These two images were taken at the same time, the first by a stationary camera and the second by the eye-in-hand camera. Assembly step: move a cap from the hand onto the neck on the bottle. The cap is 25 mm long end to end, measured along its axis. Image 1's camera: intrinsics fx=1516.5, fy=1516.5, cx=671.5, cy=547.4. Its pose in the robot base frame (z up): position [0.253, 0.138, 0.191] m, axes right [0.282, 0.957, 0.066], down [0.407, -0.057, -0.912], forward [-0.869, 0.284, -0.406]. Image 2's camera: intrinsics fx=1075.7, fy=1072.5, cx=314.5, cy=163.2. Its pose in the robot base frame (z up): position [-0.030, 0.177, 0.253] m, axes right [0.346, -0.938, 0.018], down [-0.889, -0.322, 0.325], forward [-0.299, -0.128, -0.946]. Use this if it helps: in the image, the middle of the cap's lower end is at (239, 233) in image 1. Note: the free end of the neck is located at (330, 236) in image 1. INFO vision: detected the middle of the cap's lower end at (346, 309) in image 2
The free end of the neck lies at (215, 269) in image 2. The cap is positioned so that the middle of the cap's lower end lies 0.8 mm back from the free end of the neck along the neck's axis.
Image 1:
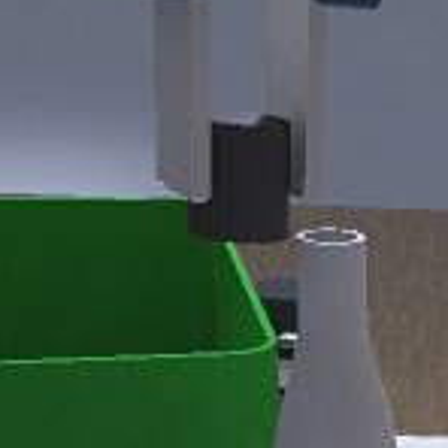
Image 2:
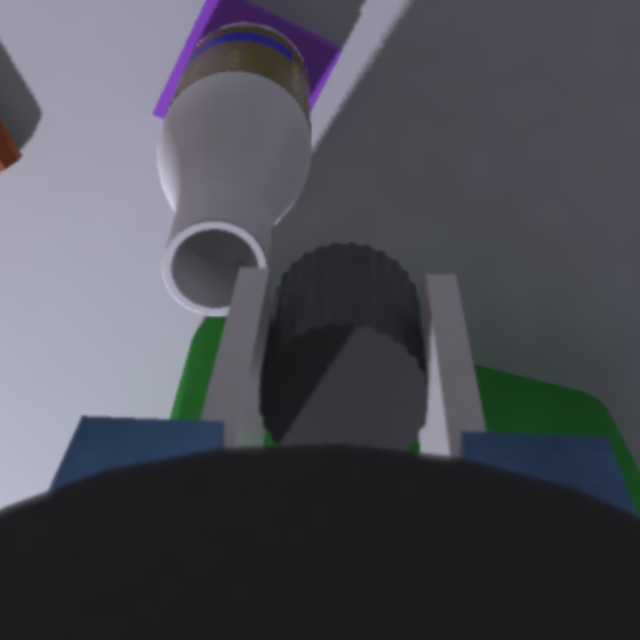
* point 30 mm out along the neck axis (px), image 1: (327, 98)
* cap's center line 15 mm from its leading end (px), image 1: (239, 164)
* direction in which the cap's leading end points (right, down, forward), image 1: [-0.11, 0.92, 0.37]
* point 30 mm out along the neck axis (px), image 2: (197, 375)
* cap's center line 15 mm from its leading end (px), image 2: (344, 361)
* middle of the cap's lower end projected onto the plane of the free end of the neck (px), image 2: (345, 307)
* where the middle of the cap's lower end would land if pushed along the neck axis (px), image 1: (239, 236)

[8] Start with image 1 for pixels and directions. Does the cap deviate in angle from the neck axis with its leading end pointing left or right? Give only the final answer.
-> left

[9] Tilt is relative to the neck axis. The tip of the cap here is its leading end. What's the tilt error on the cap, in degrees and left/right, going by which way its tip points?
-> 3° left

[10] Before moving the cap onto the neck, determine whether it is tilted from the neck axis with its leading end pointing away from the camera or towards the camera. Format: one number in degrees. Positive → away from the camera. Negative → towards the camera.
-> -1

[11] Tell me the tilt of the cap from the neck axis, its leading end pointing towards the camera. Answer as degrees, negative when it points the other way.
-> 1

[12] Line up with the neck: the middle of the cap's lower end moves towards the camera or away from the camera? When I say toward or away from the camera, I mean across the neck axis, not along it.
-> away

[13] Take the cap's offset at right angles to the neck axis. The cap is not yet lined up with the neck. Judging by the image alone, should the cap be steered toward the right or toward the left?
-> Toward the right

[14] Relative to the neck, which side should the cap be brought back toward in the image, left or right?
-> Right
